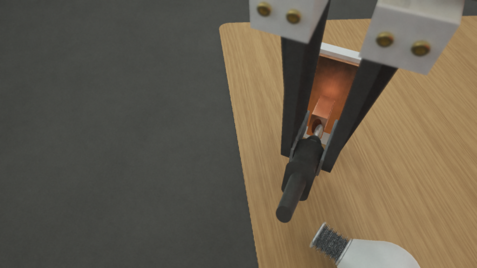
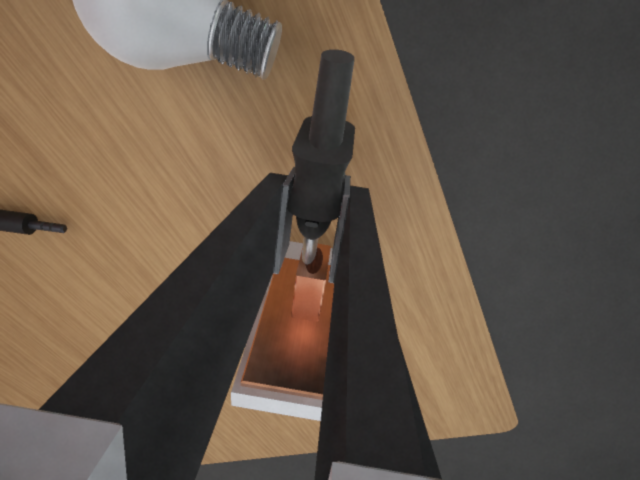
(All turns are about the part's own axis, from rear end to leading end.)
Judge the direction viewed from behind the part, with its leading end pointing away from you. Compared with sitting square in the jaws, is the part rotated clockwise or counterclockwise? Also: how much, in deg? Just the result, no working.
0 degrees
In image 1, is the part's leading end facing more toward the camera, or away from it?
away
